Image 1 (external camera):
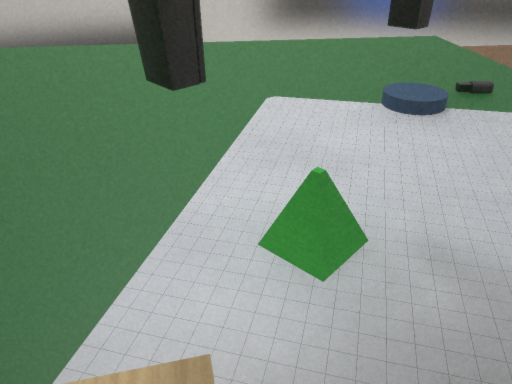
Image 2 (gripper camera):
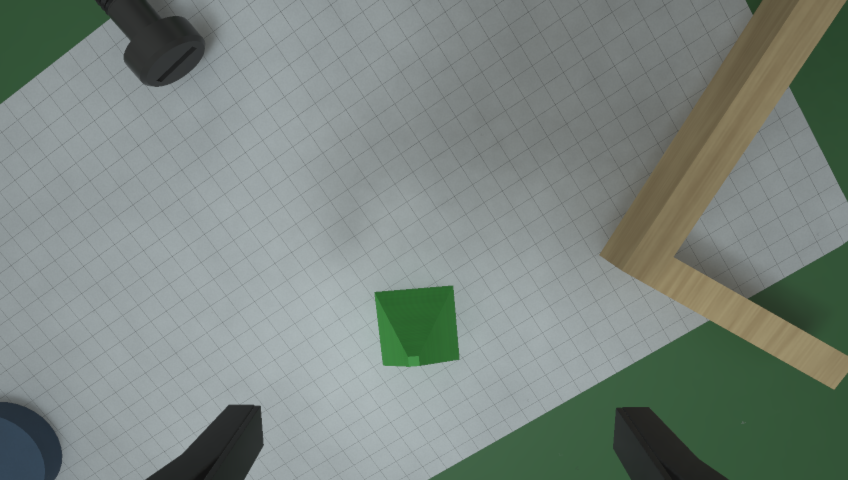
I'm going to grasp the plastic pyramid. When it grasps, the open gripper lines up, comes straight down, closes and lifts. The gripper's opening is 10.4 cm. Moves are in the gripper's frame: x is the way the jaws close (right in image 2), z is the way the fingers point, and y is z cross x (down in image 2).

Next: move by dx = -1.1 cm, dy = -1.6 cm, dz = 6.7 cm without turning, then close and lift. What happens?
The fingers miss it, and close on air.

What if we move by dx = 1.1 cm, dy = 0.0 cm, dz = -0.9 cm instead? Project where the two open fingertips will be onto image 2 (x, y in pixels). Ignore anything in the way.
[291, 443] and [666, 446]

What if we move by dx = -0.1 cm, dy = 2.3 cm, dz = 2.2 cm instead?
[286, 449] and [584, 452]

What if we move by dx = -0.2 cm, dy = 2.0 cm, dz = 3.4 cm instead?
[292, 421] and [571, 423]

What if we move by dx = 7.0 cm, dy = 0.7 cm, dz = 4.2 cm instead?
[484, 380] and [762, 382]

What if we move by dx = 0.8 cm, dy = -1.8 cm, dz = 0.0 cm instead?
[285, 370] and [645, 372]

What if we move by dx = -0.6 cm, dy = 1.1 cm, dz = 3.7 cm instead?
[283, 397] and [560, 398]

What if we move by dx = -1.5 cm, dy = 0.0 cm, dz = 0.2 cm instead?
[217, 421] and [562, 424]
